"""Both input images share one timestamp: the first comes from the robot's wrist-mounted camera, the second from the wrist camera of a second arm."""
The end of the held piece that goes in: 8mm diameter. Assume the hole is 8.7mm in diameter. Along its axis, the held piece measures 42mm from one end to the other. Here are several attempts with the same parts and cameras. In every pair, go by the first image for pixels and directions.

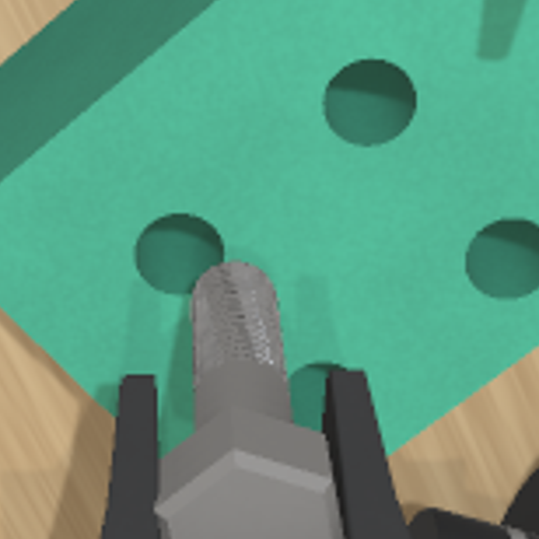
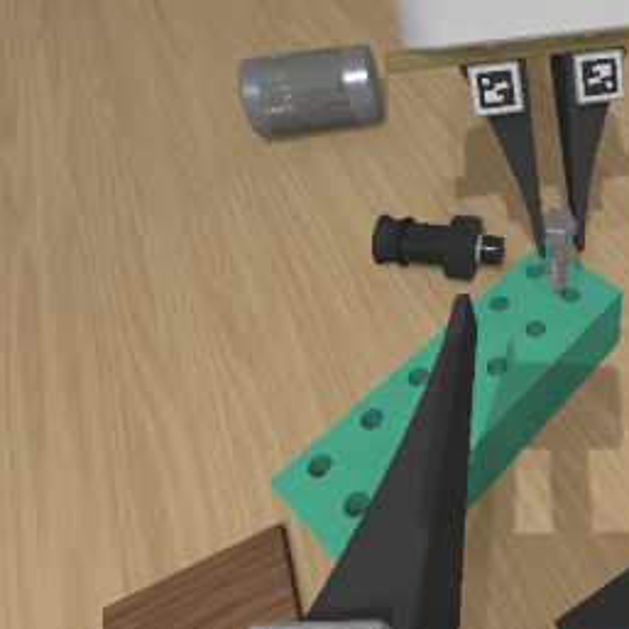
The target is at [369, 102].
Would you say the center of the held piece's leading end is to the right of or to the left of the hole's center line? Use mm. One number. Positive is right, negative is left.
-16

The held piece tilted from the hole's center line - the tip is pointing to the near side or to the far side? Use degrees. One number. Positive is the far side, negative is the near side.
3

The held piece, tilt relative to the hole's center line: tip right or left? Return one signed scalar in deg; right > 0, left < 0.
1

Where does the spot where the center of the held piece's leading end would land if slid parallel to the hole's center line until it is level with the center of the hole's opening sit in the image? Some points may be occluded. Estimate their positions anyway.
[229, 257]

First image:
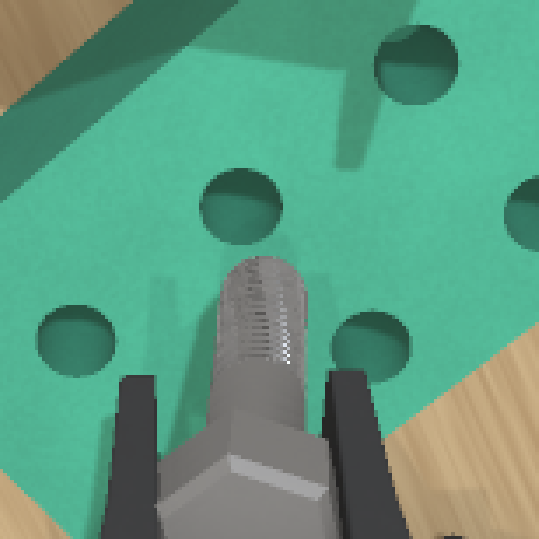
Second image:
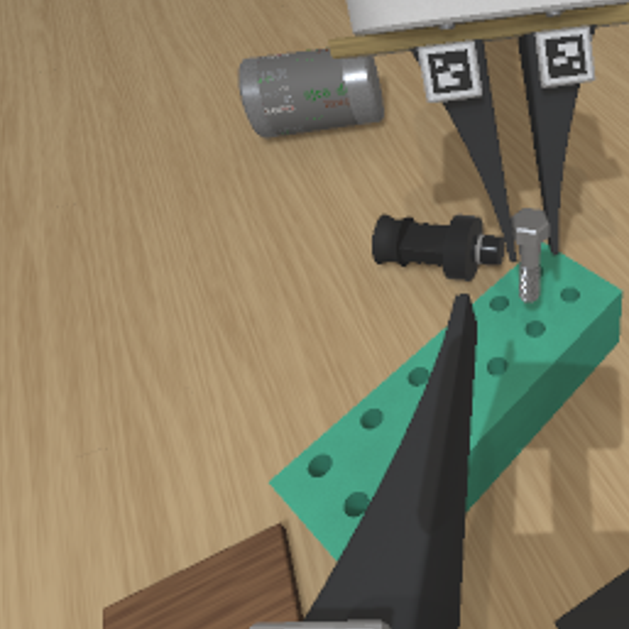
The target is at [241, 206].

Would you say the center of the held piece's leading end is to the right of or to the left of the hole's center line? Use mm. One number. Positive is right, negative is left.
1

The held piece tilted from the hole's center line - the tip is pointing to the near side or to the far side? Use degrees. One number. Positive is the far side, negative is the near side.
-1

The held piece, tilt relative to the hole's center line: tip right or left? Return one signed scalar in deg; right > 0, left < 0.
4

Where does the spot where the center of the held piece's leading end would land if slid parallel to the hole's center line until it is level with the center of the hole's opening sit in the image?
[252, 198]
